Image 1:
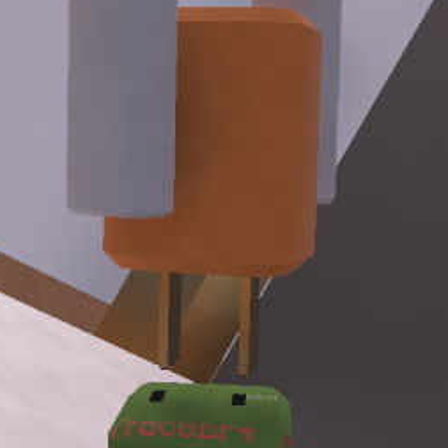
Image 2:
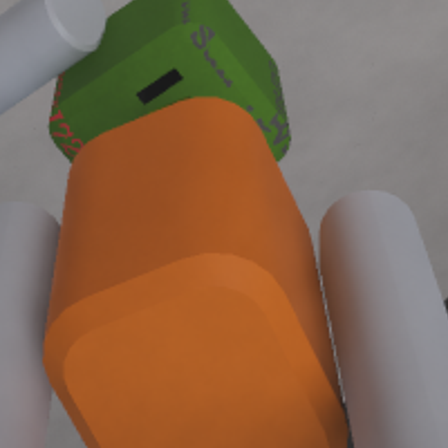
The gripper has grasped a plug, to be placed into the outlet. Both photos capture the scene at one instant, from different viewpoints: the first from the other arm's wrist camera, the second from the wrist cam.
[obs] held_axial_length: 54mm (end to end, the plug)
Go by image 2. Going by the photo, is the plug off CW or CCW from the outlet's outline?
It's off 12° CW.
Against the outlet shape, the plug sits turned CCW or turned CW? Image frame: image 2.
CW
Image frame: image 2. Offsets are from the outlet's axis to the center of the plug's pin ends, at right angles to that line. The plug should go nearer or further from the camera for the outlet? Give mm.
Nearer, 1.5 mm.
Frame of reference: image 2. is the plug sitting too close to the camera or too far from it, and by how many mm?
too far from the camera, 1.5 mm
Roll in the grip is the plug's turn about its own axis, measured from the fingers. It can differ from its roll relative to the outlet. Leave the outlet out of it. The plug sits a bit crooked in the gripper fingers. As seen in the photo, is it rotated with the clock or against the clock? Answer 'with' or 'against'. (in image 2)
against
